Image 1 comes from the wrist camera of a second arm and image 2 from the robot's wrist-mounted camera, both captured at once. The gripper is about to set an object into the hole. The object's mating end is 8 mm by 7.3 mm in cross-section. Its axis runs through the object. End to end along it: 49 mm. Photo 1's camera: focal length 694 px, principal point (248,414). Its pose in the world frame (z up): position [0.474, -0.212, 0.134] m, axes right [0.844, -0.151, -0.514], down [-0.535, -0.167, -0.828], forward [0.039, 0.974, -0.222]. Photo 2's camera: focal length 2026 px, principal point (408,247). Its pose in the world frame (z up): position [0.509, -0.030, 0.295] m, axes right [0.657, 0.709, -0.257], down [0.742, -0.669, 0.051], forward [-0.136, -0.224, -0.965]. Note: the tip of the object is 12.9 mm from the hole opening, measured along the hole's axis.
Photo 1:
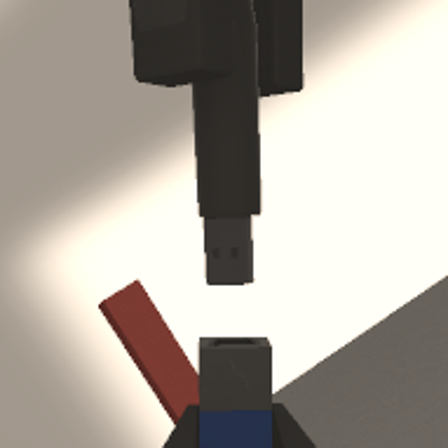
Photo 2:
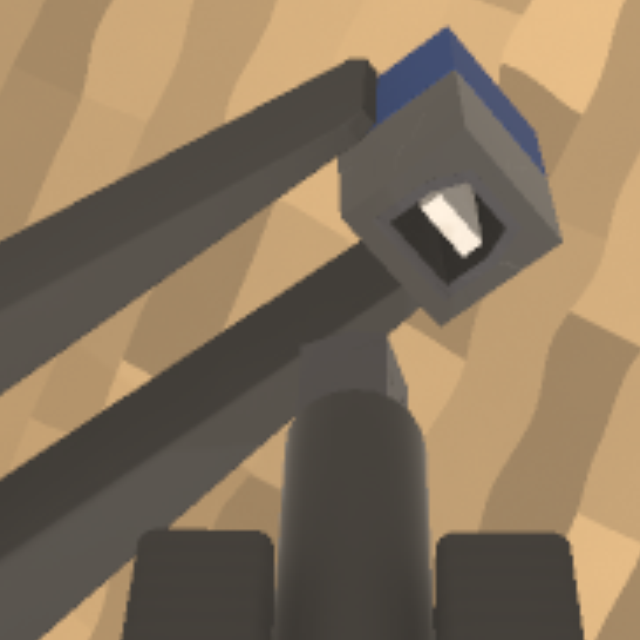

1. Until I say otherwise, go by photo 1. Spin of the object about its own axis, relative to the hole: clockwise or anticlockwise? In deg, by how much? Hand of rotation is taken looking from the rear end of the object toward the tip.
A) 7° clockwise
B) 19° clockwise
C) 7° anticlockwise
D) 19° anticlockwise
B
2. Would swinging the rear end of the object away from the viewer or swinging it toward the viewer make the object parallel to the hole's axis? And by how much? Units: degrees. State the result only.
Away, 1°
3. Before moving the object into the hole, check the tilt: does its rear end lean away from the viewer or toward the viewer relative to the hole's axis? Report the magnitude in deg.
Toward, 1°
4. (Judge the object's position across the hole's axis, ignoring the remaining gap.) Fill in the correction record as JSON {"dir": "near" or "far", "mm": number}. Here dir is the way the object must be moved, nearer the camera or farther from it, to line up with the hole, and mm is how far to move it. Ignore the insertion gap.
{"dir": "far", "mm": 11.2}
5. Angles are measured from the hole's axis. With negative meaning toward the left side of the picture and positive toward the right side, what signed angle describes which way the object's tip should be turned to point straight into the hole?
-2°
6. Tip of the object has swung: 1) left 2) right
2
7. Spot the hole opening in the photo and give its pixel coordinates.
(234,342)
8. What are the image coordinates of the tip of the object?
(232,282)
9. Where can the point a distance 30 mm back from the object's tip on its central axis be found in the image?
(226,110)
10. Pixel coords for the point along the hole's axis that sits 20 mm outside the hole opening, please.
(233,243)
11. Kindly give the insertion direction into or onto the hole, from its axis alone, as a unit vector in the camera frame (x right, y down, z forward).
[0.00, 0.97, 0.25]
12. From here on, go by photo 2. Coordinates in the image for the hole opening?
(452,230)
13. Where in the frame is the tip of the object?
(356,370)
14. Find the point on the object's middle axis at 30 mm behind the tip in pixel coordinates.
(354,583)
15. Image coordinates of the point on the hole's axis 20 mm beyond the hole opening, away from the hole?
(469,344)
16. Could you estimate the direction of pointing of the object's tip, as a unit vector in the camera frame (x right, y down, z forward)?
[-0.02, -0.47, 0.88]
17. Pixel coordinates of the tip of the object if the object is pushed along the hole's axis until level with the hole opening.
(352,295)
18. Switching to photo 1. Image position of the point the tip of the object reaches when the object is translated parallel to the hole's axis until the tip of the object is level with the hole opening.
(233,350)
